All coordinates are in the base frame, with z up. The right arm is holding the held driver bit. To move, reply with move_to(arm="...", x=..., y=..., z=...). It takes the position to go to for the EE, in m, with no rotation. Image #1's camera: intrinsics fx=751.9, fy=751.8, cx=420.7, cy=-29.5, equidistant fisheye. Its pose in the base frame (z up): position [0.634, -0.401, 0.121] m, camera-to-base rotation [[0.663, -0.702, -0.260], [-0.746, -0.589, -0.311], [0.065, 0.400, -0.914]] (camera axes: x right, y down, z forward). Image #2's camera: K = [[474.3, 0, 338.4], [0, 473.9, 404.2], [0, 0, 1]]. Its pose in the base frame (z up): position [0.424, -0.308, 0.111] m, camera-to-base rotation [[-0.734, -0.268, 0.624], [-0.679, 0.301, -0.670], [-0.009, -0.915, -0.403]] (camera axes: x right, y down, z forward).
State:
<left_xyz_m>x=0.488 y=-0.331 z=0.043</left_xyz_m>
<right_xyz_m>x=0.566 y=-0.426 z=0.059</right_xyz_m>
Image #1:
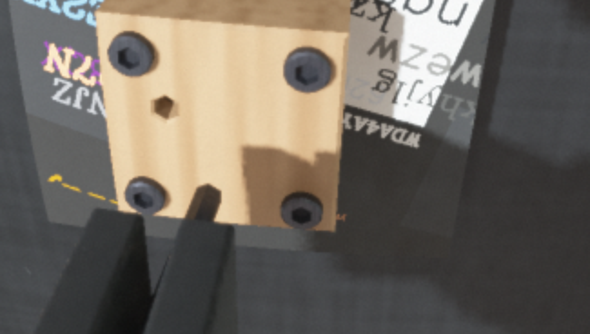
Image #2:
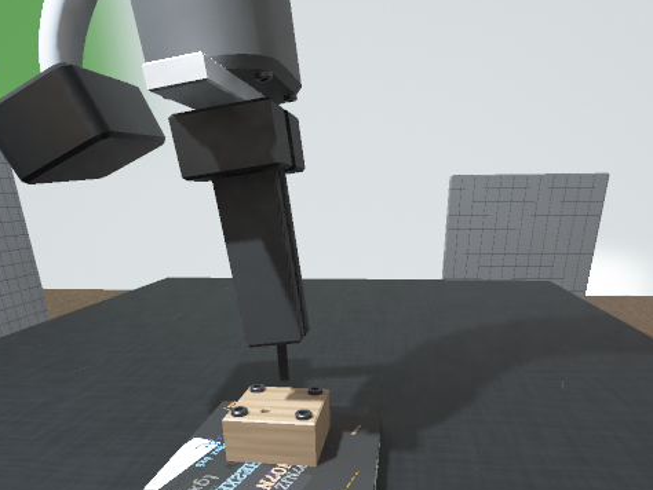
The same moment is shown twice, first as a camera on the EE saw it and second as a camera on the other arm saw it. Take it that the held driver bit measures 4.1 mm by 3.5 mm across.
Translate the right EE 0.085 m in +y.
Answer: move_to(arm="right", x=0.566, y=-0.341, z=0.059)
